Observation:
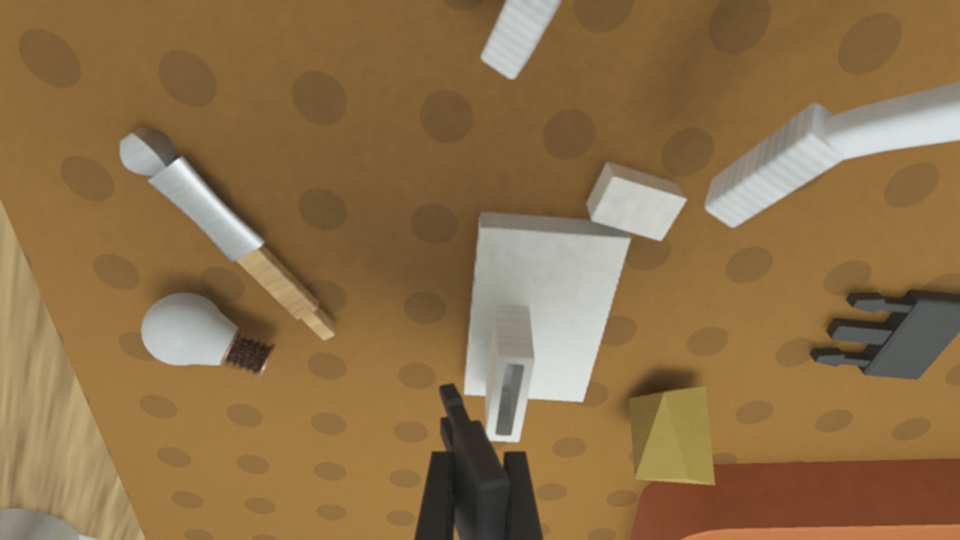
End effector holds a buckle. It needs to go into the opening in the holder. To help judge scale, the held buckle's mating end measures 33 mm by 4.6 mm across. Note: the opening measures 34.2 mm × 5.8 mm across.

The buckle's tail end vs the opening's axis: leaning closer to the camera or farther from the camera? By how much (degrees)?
closer, 10°
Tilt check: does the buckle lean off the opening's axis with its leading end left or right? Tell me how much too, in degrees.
left, 19°
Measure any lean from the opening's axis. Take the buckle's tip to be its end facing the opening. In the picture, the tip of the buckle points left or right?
left
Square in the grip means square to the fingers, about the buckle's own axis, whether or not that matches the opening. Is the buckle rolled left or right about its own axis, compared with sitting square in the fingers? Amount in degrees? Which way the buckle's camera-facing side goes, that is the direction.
right, 1°
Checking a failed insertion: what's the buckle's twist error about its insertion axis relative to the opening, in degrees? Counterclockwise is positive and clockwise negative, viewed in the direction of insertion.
2°
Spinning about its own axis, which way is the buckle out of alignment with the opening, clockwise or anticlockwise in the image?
It's out anticlockwise.
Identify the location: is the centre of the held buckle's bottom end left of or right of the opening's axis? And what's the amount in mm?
left, 19.1 mm
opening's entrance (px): [508, 402]
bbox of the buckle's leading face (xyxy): [439, 382, 454, 461]
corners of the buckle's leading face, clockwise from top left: [439, 385], [454, 382], [454, 458], [440, 461]
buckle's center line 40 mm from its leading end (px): [490, 534]
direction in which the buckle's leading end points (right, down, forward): [-0.31, -0.42, 0.85]
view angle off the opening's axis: 50°
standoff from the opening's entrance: 8.9 mm
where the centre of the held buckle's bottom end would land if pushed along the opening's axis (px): [448, 400]
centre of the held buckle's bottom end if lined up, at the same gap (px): [509, 425]
